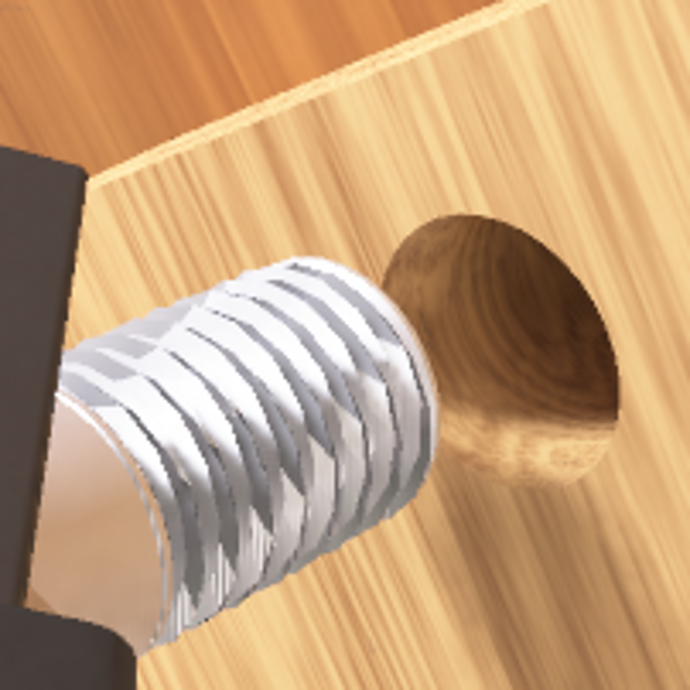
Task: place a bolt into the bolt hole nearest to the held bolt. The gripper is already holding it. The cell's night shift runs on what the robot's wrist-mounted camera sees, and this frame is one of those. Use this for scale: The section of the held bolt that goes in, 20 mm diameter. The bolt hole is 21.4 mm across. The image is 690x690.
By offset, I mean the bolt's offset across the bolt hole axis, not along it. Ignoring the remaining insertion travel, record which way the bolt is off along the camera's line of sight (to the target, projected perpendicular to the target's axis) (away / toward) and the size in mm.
Away, 5 mm

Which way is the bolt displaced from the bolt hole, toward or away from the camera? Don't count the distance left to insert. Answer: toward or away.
away

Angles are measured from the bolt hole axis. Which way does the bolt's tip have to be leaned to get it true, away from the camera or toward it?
Toward

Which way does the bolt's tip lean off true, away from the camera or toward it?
Away

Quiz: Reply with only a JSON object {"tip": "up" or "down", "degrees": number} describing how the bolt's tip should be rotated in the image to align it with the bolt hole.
{"tip": "up", "degrees": 4}

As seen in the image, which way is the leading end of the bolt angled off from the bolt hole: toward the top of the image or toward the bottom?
bottom

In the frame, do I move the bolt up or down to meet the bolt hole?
down

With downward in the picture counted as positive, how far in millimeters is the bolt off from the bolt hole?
-4 mm

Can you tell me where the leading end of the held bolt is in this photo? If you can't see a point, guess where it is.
(337, 386)

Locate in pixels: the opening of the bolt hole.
(495, 356)

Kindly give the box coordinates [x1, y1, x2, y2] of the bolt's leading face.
[242, 262, 438, 505]

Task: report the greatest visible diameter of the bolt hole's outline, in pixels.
297

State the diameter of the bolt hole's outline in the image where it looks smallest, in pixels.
212

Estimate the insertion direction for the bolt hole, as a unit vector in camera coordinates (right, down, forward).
[0.64, -0.46, 0.62]

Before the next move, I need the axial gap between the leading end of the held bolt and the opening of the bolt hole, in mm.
10

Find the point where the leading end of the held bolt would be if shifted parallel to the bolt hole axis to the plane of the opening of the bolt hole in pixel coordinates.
(421, 335)
